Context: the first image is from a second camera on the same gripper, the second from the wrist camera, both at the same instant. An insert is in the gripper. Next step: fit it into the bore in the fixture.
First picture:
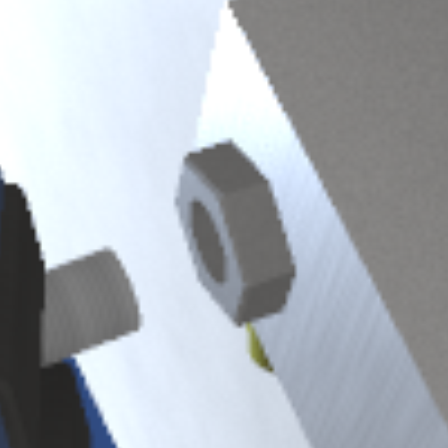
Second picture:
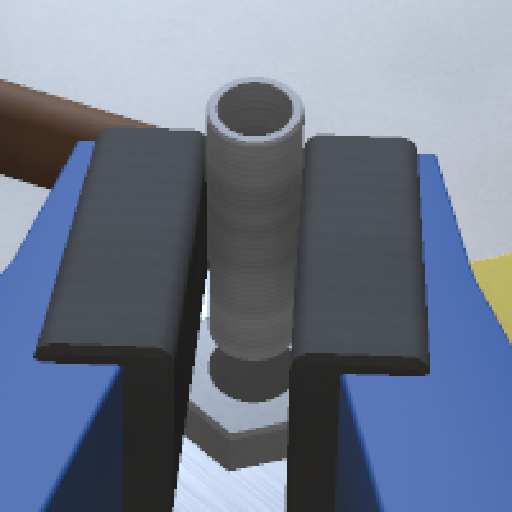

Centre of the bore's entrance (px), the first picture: [208, 242]
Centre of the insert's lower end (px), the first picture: [121, 289]
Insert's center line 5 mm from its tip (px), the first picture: [66, 310]
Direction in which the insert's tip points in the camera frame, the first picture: [0.92, -0.33, 0.24]
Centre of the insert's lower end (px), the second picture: [253, 325]
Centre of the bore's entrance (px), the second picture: [252, 367]
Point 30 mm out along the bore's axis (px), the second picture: [266, 117]
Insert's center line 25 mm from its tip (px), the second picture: [254, 109]
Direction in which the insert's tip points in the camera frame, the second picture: [-0.03, 0.76, 0.65]
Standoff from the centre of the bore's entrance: 9 mm
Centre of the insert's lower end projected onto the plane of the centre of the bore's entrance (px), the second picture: [249, 395]
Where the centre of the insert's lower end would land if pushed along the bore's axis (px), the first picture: [222, 254]
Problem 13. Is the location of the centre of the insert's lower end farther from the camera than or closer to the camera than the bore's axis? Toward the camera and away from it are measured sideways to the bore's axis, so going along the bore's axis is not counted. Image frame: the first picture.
Closer
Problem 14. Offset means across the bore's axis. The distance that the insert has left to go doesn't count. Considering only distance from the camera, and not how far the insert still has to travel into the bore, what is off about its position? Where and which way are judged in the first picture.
It is too close to the camera
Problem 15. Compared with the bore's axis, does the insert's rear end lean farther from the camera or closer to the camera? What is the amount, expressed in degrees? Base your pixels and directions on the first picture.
0°
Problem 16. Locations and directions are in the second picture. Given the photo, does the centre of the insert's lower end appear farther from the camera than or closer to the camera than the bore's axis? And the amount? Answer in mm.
Closer, 3 mm
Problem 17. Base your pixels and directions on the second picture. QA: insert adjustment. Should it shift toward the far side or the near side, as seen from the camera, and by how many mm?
Far side, 3 mm
